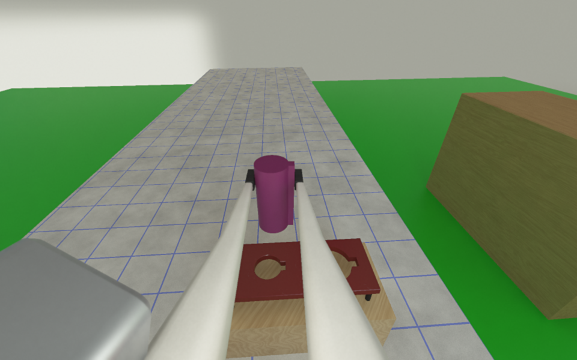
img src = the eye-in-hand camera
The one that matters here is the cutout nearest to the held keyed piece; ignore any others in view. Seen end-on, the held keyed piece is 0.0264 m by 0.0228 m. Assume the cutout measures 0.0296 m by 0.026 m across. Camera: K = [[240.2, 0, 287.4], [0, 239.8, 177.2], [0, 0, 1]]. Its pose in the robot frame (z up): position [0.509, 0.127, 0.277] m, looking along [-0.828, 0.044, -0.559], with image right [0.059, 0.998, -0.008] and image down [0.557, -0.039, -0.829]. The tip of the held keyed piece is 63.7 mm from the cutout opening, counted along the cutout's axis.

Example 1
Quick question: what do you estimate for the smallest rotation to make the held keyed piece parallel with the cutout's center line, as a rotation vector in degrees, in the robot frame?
[1, -1, 0]

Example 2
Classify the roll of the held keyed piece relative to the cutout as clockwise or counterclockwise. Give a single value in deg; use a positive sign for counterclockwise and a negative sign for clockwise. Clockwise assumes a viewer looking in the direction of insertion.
-2

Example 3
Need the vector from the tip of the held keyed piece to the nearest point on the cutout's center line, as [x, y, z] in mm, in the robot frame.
[-7.0, -8.0, 0.0]

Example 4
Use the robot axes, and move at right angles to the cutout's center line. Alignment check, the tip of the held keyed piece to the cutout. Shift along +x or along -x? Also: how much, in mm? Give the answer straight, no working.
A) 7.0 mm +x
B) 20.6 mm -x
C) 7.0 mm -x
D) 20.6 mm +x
C

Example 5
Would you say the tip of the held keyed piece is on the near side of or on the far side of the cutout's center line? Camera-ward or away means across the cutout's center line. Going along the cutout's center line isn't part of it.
Near side

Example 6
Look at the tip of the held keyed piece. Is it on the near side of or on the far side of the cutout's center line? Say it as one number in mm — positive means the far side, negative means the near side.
-7.4

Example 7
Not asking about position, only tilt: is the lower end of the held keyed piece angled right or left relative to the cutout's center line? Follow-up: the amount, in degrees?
Left, 1°

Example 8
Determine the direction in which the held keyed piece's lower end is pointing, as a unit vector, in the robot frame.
[-0.01, -0.01, -1.00]
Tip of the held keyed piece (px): (273, 222)
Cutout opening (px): (267, 266)
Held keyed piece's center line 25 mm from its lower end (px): (272, 196)
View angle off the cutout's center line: 36°
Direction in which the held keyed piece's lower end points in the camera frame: [0.00, 0.82, 0.57]
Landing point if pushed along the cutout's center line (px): (276, 272)
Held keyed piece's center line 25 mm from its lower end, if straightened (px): (272, 196)
